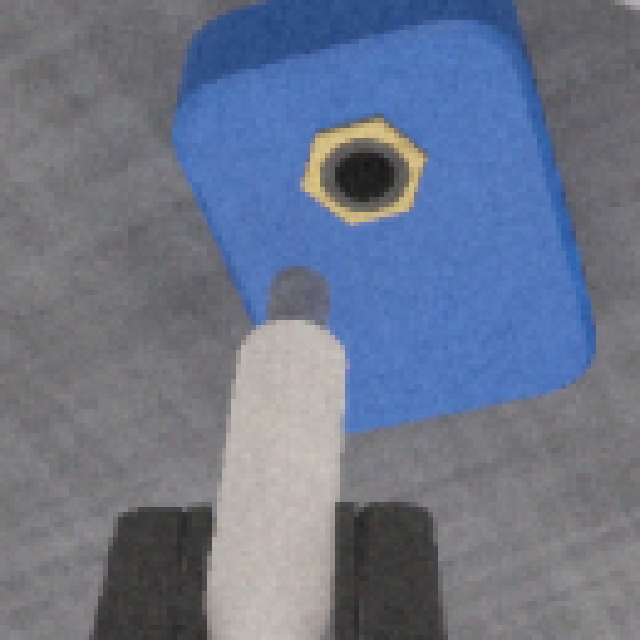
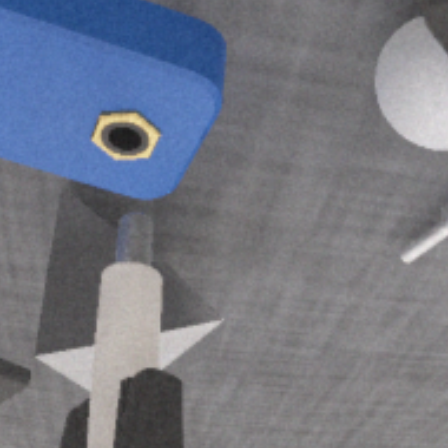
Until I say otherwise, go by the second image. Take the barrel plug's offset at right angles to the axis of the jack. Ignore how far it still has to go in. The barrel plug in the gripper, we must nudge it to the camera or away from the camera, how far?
Away from the camera, 4.6 mm.
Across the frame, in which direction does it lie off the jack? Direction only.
right
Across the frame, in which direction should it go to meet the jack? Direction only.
left
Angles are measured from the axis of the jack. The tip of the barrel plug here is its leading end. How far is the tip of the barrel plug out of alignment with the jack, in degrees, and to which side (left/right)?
3 degrees, left
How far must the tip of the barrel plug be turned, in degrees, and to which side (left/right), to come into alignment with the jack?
3 degrees, right
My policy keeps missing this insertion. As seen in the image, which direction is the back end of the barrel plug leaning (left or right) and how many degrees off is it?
Right, 3 degrees
